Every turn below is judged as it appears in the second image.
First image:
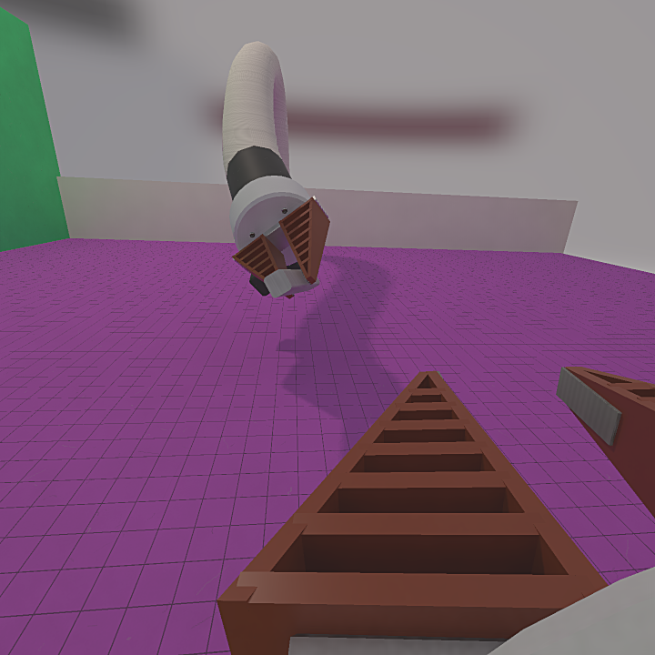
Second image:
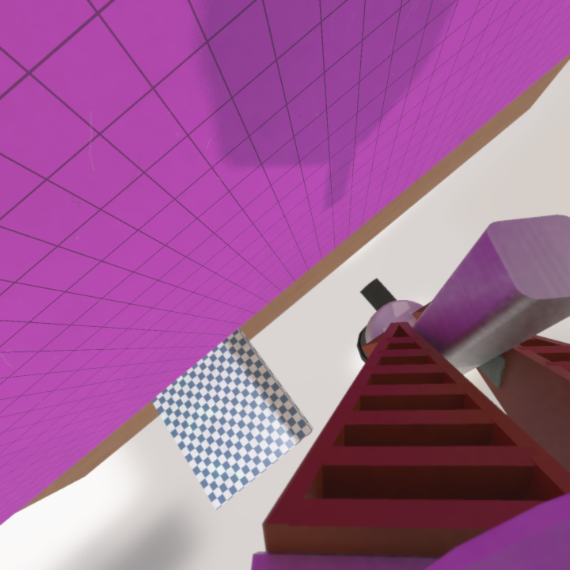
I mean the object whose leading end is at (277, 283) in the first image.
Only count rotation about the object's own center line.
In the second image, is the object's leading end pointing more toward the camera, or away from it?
away
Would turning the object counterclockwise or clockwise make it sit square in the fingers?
clockwise
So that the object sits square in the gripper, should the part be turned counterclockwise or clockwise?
clockwise
